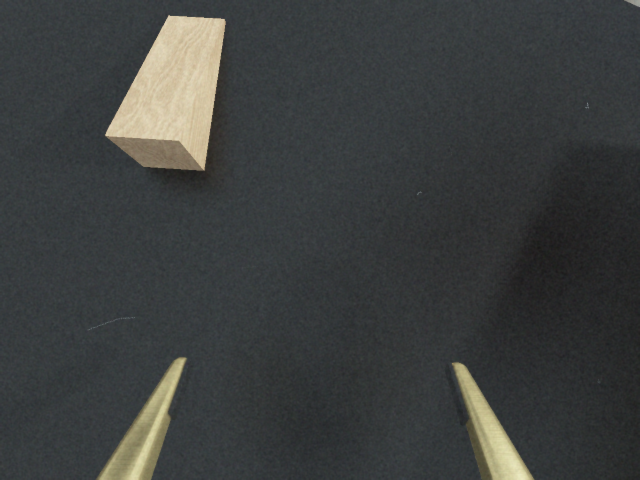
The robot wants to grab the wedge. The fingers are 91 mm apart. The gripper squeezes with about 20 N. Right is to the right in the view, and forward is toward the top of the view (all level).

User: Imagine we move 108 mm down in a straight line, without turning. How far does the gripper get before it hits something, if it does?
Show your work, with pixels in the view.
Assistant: Path of the gripper's tip: (319, 363) to (319, 338)
Height above the table: 87 mm to -22 mm
After 86 mm, a finger hits the table at (244, 342).
Answer: About 86 mm
